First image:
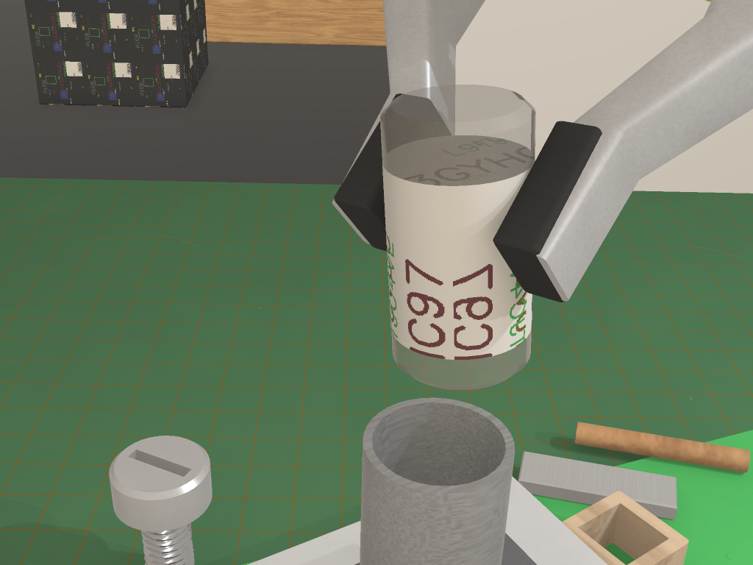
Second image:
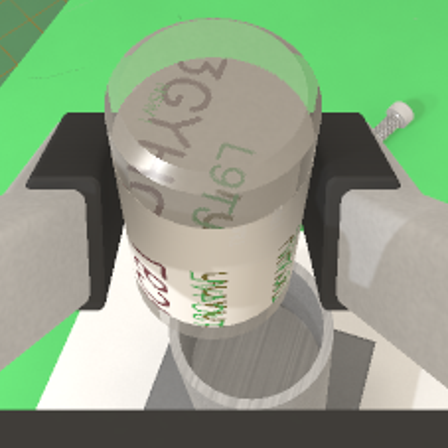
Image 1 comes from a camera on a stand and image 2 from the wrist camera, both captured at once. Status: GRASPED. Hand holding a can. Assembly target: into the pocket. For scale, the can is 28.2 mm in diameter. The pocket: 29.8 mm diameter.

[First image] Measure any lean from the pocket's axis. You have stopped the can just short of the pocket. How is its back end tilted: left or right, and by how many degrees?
Left, 5°
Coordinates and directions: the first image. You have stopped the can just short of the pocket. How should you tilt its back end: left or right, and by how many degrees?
Right, 5°
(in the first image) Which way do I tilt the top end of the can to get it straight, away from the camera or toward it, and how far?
Toward the camera, 2 degrees
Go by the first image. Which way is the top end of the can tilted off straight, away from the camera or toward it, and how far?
Away from the camera, 2 degrees
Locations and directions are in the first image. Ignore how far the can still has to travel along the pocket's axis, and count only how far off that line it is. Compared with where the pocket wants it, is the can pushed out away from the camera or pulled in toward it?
Pulled in
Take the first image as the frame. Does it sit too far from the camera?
No.
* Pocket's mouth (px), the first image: [438, 441]
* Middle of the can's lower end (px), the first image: [461, 358]
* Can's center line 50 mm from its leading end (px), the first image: [457, 122]
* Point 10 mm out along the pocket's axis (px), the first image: [441, 405]
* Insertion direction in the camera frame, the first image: [-0.03, 0.88, 0.48]
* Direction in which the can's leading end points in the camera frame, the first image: [0.05, 0.89, 0.45]
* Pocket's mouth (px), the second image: [250, 325]
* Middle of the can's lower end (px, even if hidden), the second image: [213, 267]
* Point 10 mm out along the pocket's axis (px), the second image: [248, 307]
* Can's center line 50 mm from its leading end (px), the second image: [213, 107]
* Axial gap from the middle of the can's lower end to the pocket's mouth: 25.5 mm
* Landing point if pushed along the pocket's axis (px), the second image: [223, 316]
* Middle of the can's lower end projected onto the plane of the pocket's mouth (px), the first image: [453, 456]
